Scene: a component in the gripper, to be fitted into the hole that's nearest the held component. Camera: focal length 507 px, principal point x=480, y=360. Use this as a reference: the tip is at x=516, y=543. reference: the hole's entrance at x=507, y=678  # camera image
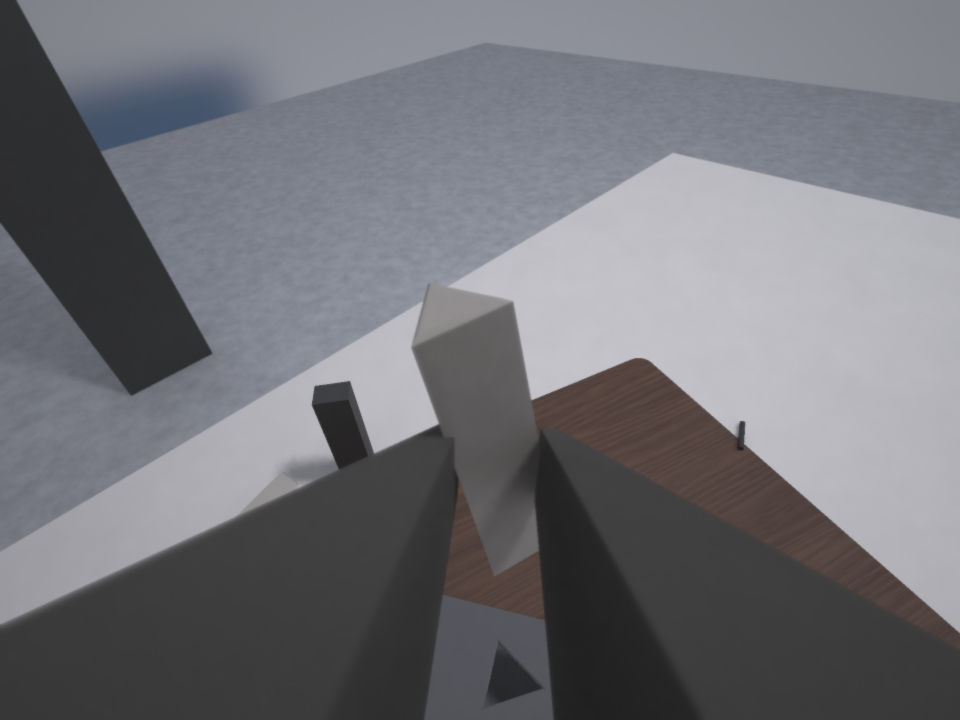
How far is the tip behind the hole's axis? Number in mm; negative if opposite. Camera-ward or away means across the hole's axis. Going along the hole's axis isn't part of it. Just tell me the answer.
6.9
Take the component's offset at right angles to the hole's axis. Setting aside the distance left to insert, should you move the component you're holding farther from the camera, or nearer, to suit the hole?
Nearer
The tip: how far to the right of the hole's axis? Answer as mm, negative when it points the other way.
4.7
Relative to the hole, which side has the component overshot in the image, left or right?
Right
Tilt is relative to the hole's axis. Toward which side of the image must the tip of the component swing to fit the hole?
Left
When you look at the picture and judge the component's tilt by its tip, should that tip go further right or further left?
The tip should go further left.
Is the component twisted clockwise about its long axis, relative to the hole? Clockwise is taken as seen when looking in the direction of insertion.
No
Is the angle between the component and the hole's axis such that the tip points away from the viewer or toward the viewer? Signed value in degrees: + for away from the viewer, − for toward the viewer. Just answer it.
-2
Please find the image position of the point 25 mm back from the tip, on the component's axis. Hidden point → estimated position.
x=499, y=481
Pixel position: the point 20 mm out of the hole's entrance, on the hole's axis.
x=505, y=657
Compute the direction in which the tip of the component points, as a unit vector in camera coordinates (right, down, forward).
[0.19, 0.75, 0.63]
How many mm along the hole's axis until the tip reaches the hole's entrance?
76.5 mm
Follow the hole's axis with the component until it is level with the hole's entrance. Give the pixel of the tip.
x=520, y=654
